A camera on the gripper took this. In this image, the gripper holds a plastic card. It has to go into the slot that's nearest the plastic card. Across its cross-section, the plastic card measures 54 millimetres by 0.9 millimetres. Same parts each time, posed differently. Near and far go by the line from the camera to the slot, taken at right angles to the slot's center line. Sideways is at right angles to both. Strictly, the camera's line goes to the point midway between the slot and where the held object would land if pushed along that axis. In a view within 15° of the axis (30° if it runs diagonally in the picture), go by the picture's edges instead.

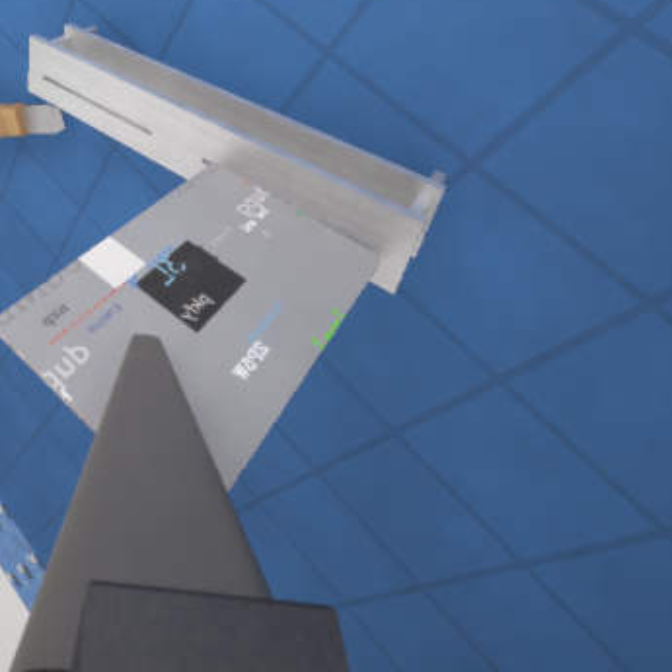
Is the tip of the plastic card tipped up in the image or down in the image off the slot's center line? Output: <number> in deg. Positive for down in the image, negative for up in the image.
0
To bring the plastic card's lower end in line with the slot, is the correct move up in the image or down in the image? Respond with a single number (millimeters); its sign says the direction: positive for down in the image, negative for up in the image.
-3
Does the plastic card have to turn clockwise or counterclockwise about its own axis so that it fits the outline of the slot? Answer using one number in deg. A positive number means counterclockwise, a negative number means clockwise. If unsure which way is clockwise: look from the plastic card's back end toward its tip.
2
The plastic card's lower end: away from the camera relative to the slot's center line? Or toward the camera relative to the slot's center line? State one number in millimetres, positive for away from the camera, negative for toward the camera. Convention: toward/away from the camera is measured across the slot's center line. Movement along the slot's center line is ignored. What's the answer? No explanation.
-2
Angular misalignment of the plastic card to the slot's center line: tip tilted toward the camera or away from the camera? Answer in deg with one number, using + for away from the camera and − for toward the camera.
0
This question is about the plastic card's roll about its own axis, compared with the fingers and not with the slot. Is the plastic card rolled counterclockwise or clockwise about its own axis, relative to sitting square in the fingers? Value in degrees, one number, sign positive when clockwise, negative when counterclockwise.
0
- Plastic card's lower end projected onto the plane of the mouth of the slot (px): [291, 206]

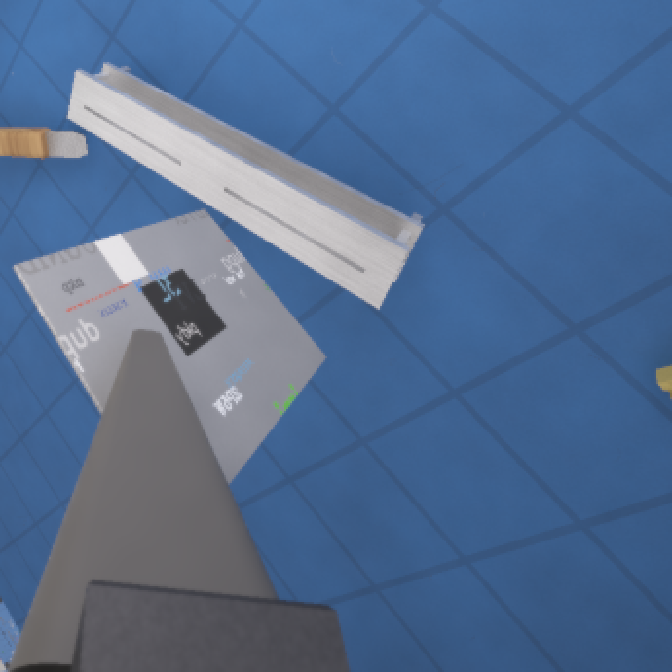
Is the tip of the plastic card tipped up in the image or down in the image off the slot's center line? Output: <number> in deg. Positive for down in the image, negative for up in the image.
5
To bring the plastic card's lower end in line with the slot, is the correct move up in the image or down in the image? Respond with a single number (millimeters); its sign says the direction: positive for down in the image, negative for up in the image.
-5
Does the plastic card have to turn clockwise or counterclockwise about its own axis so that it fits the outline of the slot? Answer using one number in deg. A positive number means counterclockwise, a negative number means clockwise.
20
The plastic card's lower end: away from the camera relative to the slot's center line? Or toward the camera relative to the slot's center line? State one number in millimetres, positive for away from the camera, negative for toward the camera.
-2
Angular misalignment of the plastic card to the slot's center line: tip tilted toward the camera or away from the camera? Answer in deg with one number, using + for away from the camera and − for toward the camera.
14
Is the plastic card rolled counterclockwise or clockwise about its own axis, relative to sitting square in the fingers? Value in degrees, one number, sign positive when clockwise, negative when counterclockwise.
20
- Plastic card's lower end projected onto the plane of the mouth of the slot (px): [304, 235]

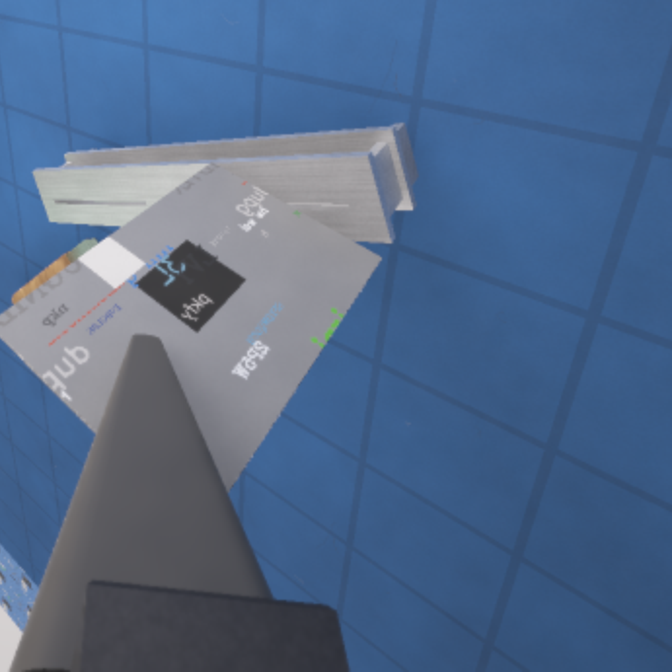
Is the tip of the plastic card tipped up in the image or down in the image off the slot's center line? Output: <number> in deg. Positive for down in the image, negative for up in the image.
0
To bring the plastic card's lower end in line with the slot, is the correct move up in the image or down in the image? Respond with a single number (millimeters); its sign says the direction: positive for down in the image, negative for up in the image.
-6
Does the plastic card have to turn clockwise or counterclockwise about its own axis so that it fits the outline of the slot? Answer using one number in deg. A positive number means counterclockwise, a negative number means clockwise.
33
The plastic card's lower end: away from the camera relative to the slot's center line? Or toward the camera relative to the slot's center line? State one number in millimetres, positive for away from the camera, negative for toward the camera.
-8
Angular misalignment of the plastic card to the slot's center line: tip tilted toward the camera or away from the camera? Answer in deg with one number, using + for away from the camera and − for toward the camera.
0
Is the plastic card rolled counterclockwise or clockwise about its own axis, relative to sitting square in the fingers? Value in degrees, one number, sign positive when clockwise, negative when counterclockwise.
0
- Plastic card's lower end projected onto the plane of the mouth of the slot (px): [289, 206]

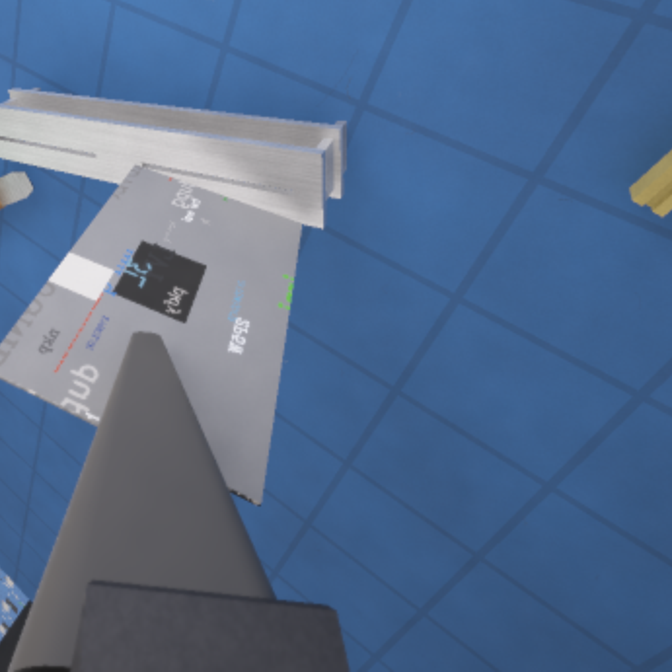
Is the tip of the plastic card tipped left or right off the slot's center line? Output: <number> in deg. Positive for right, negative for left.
-11
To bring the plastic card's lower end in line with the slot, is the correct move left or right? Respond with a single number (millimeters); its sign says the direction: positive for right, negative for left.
-4
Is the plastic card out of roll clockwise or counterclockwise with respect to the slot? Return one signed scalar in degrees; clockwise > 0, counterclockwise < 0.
18
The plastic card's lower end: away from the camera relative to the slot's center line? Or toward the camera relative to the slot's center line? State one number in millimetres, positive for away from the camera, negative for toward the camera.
-4
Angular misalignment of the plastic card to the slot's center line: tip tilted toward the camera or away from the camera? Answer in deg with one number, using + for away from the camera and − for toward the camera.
9
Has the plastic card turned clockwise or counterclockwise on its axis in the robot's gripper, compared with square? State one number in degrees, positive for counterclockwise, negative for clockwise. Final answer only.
-1
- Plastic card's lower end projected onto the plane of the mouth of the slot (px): [226, 181]

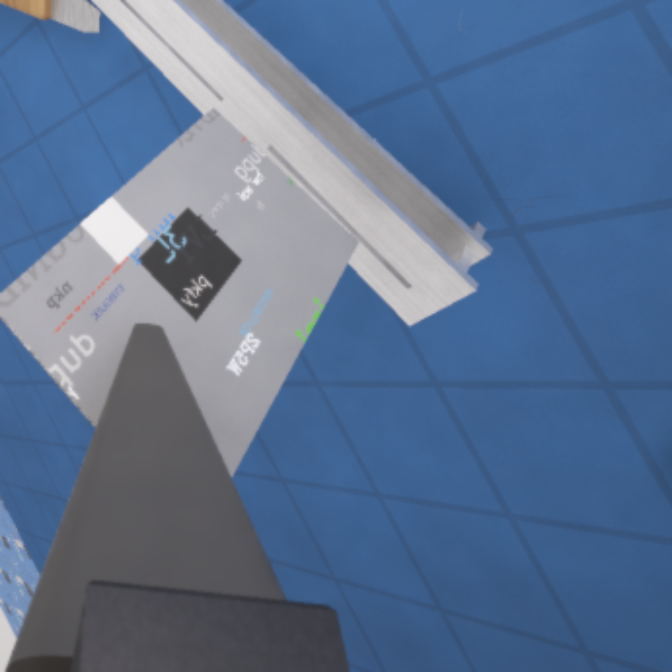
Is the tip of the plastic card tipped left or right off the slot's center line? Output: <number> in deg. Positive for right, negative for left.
-6
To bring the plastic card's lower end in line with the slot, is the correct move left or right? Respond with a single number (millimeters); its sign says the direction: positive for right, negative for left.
18
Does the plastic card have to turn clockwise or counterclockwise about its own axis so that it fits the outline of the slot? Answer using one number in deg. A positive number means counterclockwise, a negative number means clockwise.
1
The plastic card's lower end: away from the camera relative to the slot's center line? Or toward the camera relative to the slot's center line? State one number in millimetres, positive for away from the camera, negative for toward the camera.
-8
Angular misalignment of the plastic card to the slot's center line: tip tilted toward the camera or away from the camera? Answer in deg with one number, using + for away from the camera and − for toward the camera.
-4
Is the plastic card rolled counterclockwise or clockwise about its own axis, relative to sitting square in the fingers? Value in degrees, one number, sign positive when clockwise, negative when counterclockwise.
23
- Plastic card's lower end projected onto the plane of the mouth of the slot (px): [302, 155]

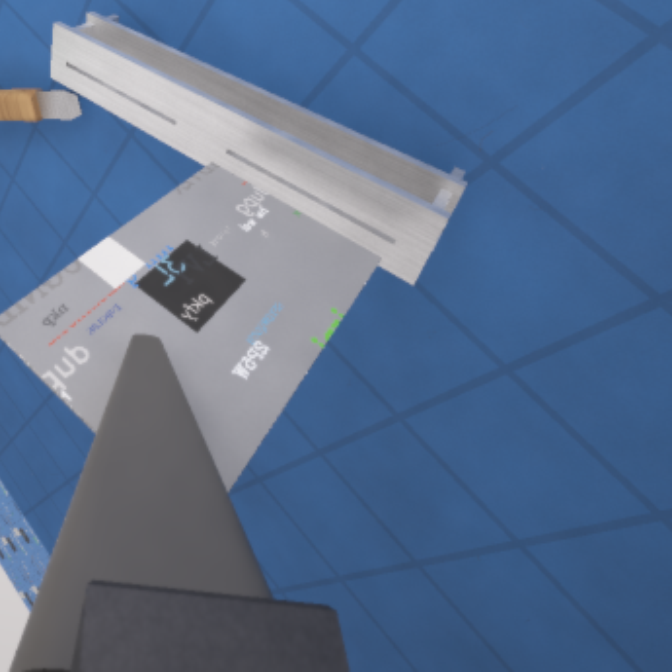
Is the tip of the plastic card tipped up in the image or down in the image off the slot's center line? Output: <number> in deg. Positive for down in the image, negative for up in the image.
0
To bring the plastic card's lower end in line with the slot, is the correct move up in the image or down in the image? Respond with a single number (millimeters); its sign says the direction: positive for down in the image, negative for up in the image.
0
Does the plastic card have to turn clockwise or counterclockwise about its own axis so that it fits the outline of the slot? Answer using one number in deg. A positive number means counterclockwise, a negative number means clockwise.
0
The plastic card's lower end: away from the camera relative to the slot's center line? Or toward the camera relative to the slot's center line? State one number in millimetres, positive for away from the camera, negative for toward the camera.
0
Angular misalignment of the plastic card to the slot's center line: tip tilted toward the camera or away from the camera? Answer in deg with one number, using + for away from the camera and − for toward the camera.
0
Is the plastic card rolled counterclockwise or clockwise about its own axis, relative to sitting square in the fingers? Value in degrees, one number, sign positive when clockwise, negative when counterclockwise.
0
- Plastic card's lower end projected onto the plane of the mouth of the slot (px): [303, 192]

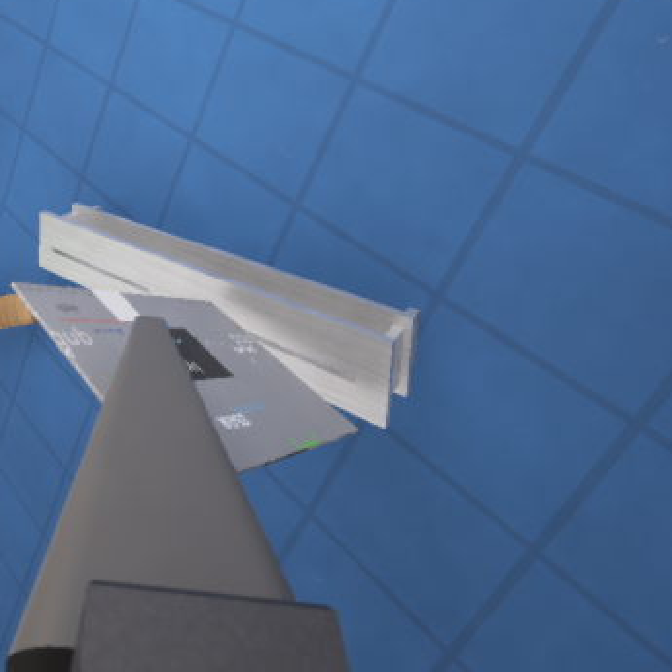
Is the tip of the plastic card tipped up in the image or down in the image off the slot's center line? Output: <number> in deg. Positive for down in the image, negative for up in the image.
14
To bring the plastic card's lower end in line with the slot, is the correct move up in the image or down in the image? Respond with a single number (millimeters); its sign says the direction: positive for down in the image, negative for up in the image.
-5
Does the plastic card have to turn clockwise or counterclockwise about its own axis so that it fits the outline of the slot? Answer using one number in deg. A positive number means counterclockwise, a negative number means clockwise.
17
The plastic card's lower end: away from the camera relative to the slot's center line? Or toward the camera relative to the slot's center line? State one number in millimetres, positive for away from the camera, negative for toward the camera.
-4
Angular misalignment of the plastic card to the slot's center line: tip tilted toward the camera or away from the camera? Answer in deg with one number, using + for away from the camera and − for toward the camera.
17
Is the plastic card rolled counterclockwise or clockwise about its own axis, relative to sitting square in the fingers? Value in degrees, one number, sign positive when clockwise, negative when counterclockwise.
-7
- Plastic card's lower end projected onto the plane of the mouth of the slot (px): [286, 350]

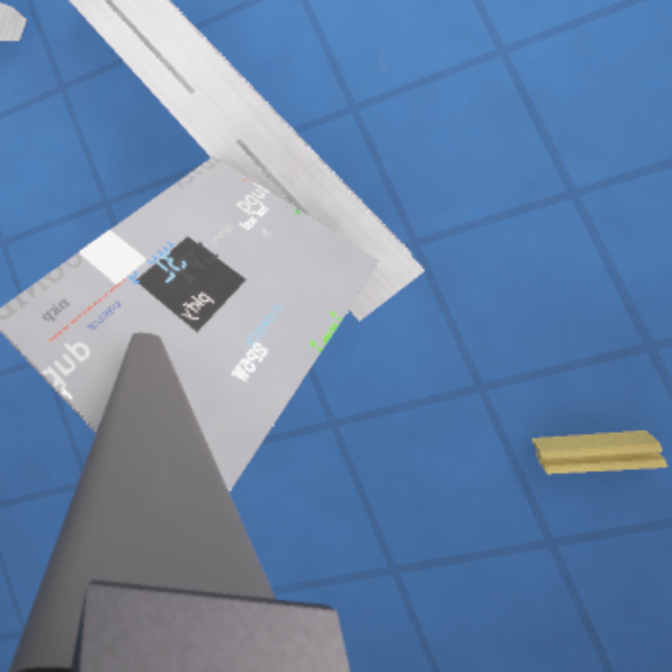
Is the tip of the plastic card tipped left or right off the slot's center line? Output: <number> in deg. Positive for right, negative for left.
25
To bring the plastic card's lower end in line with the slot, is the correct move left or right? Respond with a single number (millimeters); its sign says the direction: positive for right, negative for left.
2
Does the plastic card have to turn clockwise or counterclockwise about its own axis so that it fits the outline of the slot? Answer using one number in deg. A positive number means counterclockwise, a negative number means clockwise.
-22
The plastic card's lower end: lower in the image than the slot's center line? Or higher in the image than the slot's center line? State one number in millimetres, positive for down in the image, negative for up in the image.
-3
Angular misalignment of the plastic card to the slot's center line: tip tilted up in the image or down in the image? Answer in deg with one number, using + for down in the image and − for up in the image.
-19
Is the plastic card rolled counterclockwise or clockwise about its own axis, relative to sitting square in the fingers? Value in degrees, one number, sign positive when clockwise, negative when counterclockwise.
4
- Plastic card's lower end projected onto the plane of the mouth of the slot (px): [290, 197]
